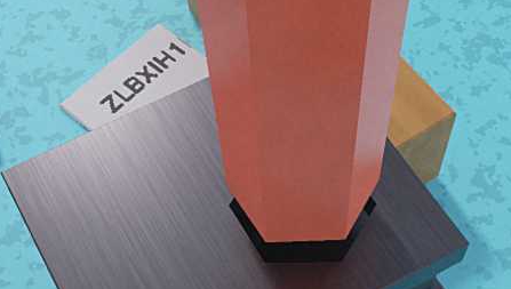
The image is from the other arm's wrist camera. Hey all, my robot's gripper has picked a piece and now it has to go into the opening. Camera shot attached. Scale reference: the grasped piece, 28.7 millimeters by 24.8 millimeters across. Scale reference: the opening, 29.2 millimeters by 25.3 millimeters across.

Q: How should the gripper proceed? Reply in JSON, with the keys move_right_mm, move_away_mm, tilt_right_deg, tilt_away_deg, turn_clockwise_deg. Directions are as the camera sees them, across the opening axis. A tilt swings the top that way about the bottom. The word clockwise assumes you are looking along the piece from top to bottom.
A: {"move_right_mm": 0.0, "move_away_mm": -0.2, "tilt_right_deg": 0, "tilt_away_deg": 0, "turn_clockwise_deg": 2}
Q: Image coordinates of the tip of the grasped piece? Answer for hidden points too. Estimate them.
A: (302, 185)
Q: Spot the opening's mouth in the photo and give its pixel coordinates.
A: (302, 204)
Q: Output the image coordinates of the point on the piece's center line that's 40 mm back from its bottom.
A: (303, 37)
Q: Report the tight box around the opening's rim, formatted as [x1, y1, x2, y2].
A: [232, 150, 372, 262]
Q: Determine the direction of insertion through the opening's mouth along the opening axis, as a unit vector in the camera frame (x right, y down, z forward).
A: [0.03, 0.43, 0.90]
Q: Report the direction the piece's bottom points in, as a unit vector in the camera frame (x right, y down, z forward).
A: [0.03, 0.43, 0.90]
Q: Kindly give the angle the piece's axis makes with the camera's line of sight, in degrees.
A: 32°
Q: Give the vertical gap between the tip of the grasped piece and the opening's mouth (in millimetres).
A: 7 mm
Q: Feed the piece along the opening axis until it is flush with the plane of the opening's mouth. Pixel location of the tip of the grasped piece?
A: (302, 203)
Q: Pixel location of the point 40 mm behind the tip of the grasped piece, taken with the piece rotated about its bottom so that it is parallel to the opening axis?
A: (303, 37)
